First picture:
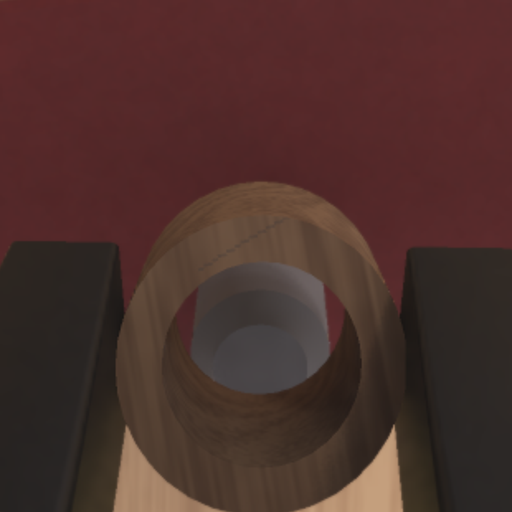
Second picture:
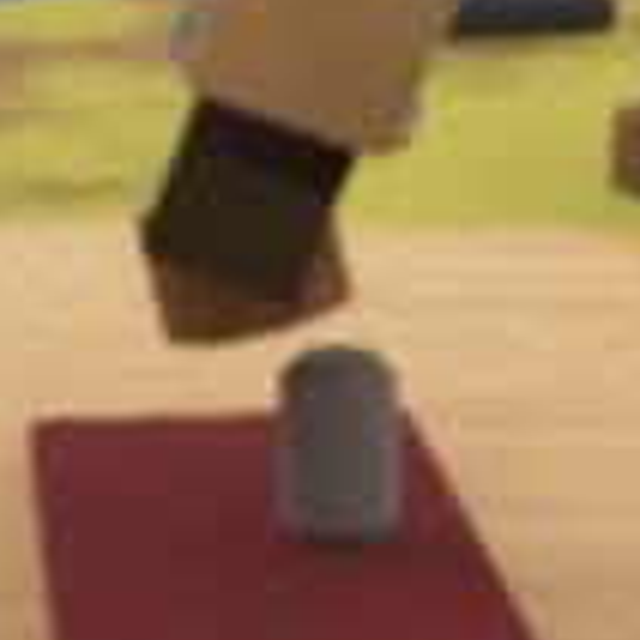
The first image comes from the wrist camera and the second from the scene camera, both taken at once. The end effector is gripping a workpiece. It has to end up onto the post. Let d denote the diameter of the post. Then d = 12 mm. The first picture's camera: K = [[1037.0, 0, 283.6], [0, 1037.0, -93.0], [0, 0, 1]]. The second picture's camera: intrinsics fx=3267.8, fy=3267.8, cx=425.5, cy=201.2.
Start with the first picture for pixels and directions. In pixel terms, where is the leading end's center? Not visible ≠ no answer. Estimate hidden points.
(260, 306)
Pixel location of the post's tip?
(260, 368)
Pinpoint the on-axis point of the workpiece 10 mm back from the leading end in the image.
(261, 350)
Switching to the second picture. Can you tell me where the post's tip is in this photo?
(338, 354)
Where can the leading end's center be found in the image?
(260, 317)
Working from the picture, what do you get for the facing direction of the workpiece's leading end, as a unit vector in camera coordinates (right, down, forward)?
[0.23, 0.95, 0.19]
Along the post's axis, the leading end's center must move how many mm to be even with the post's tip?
4 mm
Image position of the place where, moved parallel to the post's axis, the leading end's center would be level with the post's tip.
(260, 353)
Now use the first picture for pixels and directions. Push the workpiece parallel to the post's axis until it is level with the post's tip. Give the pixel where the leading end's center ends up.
(260, 281)
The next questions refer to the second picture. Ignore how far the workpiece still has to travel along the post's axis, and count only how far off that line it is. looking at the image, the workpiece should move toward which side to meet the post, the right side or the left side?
the right side
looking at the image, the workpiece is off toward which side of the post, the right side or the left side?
the left side
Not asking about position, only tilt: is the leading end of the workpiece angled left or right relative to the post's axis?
Right
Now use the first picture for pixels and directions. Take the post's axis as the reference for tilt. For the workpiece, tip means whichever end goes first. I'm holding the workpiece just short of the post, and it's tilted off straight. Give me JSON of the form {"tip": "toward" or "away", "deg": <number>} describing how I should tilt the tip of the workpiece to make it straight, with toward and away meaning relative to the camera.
{"tip": "toward", "deg": 14}
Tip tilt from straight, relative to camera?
14° away from the camera.
